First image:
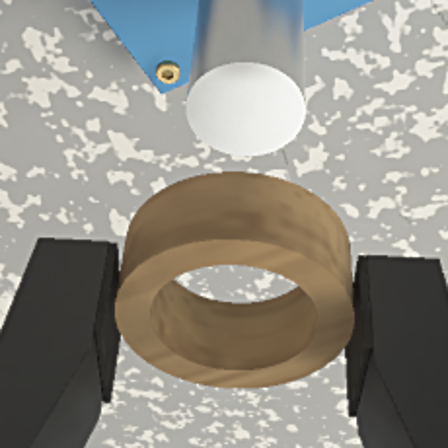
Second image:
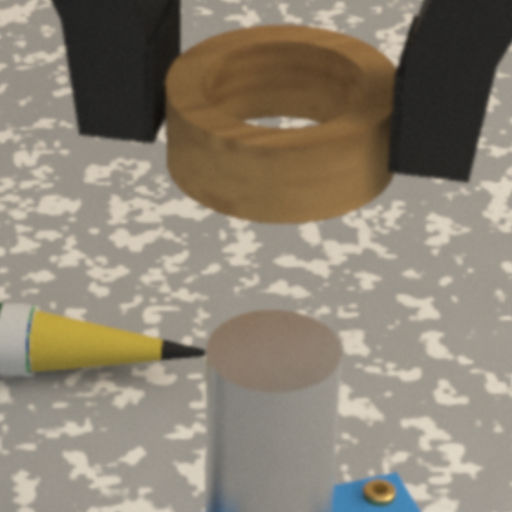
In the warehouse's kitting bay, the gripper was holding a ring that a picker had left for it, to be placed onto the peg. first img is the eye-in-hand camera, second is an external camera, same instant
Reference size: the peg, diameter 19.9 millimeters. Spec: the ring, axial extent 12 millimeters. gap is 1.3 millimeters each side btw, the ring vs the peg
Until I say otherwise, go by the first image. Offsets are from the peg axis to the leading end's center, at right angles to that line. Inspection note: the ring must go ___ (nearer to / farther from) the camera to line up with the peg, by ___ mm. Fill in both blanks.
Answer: Farther from, 0.9 mm
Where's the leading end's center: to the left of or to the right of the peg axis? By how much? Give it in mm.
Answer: 0.1 mm left
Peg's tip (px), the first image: (245, 111)
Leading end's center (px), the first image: (237, 252)
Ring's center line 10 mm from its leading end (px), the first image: (234, 307)
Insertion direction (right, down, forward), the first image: [0.06, -0.73, 0.68]
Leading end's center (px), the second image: (280, 160)
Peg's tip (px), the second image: (273, 350)
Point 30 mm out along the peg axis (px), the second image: (279, 179)
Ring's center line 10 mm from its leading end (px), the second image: (283, 98)
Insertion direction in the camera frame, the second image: [0.04, 0.78, 0.63]
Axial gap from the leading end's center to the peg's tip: 32.6 mm
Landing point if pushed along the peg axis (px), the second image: (274, 346)
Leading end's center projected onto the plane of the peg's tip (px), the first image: (244, 106)
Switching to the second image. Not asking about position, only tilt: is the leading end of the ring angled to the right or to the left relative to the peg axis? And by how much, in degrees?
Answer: 0°
